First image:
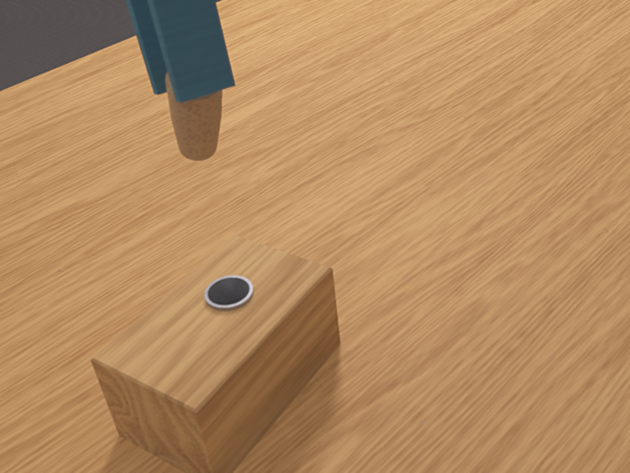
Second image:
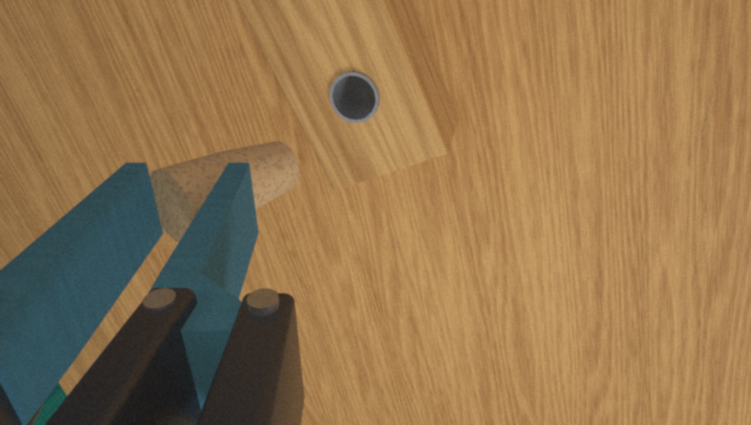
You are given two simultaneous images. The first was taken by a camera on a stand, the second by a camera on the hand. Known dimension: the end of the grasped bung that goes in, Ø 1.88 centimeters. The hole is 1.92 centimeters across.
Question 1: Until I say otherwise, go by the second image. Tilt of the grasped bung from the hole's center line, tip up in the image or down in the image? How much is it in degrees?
down, 2 degrees

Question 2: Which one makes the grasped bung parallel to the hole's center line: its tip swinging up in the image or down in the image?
up

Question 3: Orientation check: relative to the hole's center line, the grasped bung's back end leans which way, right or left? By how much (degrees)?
left, 24 degrees
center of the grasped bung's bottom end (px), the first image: (197, 145)
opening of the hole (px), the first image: (228, 291)
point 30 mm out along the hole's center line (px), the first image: (217, 237)
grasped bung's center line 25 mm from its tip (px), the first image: (195, 102)
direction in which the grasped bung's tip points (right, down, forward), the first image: [-0.10, 0.54, 0.84]
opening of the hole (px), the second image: (353, 98)
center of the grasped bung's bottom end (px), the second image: (282, 165)
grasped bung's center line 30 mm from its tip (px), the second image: (195, 198)
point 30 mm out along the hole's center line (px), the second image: (330, 119)
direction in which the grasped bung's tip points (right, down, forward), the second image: [0.62, -0.35, 0.70]
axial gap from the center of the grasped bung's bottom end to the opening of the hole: 74.8 mm
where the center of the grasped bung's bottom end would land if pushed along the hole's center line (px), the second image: (353, 98)
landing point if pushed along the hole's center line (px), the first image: (228, 291)

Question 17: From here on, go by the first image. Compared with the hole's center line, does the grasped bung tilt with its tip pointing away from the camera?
yes

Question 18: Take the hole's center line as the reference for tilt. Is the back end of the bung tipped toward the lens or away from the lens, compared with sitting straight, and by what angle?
Toward the lens, 23°
